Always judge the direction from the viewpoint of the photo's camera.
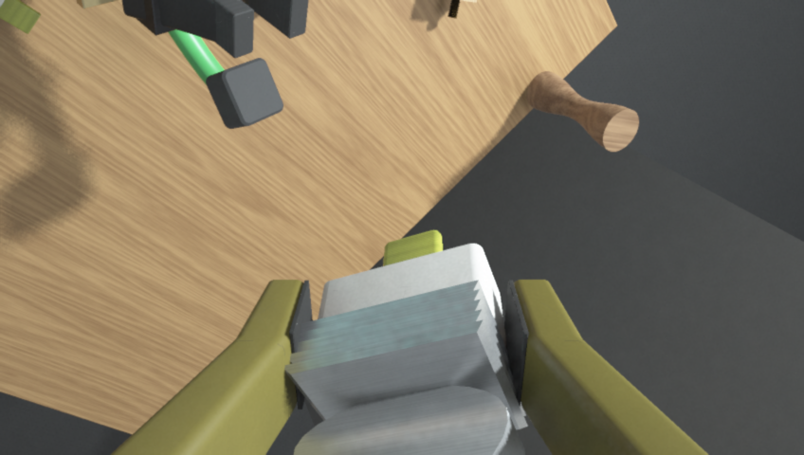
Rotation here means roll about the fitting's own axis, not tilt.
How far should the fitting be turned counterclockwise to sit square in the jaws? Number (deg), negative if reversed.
-20
